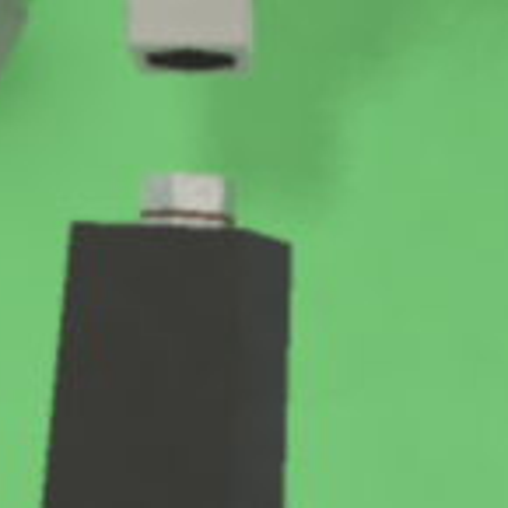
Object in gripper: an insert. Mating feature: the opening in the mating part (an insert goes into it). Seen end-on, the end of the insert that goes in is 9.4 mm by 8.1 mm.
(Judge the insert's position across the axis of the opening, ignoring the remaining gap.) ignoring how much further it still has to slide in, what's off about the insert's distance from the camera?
it's too far
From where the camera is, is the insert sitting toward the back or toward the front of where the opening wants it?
back
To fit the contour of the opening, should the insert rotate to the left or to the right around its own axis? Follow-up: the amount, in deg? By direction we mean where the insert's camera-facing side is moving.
14° right
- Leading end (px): [190, 179]
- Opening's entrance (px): [191, 60]
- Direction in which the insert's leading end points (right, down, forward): [0.07, -1.00, 0.03]
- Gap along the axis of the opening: 11 mm
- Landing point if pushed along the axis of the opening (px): [193, 72]
